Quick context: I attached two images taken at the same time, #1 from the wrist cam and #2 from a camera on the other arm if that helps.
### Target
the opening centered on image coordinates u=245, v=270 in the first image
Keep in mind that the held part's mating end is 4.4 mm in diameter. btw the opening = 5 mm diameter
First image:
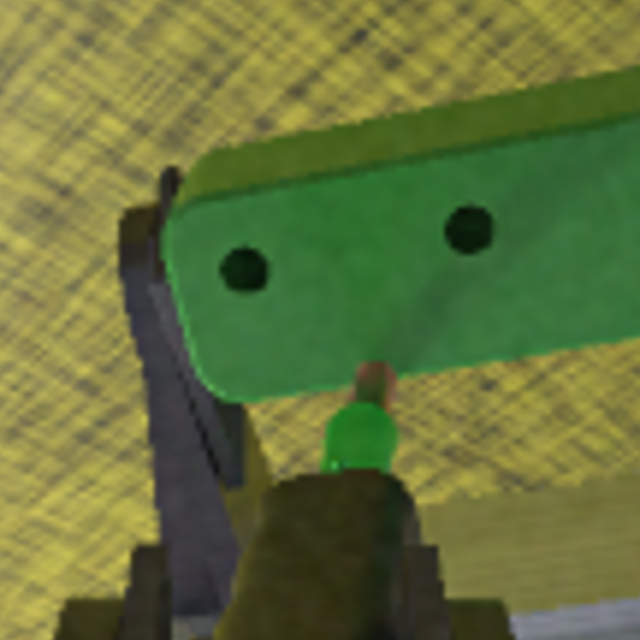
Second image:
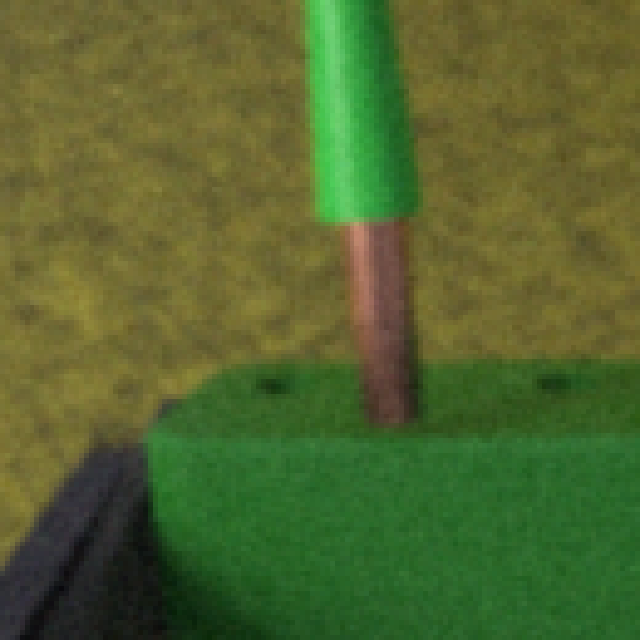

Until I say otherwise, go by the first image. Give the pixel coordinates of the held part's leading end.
(375, 379)

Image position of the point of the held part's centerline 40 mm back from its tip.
(328, 582)

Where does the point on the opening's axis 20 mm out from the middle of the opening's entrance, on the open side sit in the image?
(224, 355)

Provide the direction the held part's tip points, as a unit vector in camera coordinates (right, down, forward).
[0.14, -0.47, 0.87]

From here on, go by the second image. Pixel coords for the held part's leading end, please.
(394, 418)

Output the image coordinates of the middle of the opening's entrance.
(285, 384)

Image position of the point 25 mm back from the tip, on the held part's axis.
(352, 34)

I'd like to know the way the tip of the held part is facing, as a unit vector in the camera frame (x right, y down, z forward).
[0.08, 0.97, 0.22]

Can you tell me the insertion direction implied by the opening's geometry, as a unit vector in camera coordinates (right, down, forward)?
[0.01, 0.96, 0.27]

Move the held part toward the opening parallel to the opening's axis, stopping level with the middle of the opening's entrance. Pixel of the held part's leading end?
(395, 435)

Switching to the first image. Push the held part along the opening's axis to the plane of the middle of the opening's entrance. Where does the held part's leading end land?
(375, 374)

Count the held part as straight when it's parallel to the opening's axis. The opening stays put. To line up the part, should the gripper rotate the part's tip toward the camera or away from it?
Rotate the tip 2° toward the camera.

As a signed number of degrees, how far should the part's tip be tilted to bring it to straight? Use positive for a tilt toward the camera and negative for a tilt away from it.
+2°

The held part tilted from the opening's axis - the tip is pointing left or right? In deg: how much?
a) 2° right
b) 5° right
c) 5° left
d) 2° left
b

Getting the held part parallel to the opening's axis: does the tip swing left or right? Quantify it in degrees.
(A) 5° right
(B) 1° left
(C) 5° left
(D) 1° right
C

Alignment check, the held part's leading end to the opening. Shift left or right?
left

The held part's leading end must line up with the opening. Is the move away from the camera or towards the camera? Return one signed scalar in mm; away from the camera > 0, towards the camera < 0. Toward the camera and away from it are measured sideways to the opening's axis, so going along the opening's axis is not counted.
-9

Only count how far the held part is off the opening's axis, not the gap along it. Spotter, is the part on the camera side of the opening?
No

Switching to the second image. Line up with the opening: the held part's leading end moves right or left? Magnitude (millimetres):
left, 8 mm

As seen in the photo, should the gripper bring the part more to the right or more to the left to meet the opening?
It should bring it more to the left.
